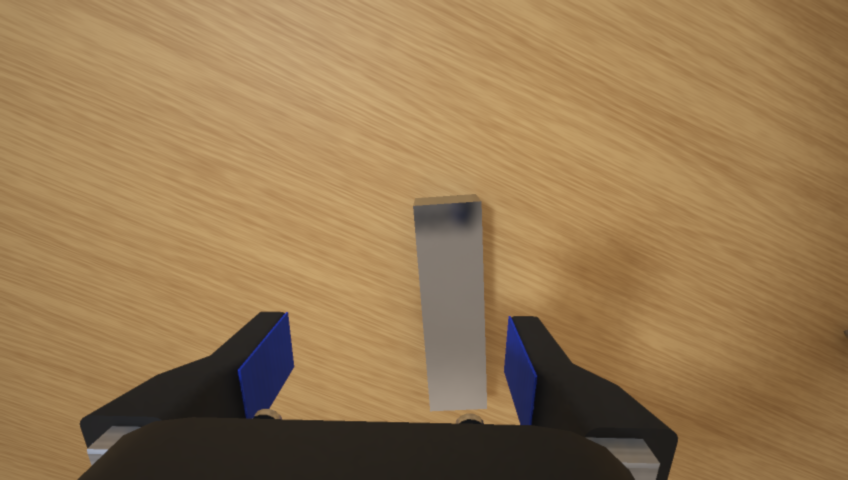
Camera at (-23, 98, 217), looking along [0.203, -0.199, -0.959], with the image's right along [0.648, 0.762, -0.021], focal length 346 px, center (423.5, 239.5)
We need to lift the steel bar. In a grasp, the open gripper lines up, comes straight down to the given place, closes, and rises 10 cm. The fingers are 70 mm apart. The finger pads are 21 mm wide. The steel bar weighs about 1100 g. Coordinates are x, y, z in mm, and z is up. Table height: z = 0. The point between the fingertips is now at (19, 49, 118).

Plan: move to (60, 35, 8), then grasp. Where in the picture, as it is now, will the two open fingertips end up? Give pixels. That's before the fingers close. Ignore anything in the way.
(387, 301) and (492, 303)

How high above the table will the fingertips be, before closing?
8 mm

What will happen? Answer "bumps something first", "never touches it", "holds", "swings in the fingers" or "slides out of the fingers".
holds
